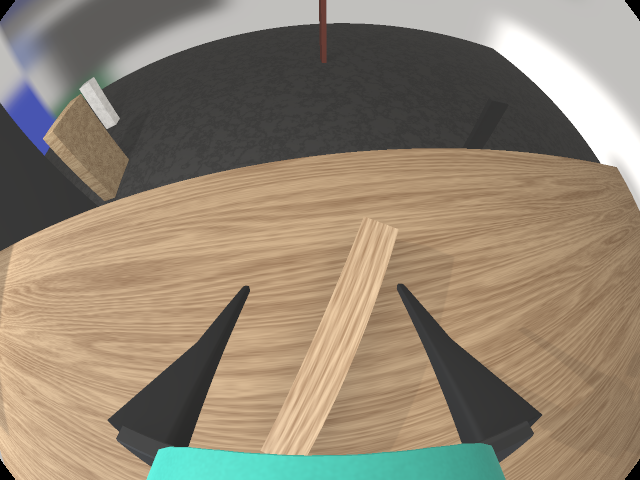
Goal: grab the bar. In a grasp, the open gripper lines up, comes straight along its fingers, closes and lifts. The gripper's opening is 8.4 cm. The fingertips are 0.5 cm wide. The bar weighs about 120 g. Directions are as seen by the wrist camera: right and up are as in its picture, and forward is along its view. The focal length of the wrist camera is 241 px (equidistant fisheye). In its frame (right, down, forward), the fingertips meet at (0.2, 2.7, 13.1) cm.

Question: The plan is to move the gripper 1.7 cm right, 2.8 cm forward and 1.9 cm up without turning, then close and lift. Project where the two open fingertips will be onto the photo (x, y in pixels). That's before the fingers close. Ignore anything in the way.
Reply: (284, 253) and (407, 251)

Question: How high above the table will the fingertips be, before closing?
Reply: 5.4 cm

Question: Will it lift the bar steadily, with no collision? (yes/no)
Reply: no

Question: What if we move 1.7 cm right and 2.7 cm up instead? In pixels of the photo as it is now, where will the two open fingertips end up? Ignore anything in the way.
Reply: (278, 241) and (425, 239)

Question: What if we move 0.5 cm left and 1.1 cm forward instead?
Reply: (247, 284) and (384, 283)

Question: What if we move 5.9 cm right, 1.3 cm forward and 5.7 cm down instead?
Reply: (347, 367) and (458, 353)

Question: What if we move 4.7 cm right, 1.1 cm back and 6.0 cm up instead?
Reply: (333, 176) and (473, 182)
